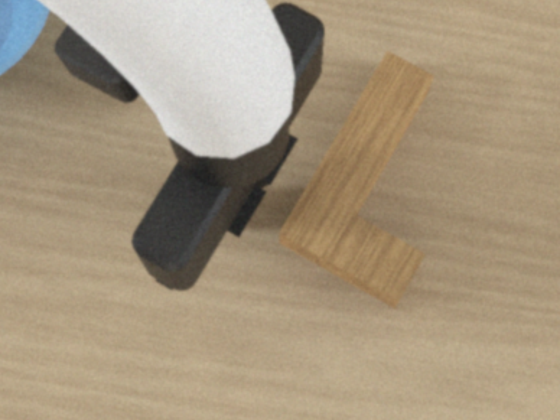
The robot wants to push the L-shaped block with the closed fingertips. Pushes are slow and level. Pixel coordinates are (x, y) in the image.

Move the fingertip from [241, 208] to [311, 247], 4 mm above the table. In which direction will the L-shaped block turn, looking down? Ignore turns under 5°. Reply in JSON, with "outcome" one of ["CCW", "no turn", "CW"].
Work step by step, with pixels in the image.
In the image, it goes mostly right.
The center of mass is at [361, 187].
The push's line passes below the center of mass.
Pushing right, below the center of mass, turns it counterclockwise.
Answer: {"outcome": "CCW"}
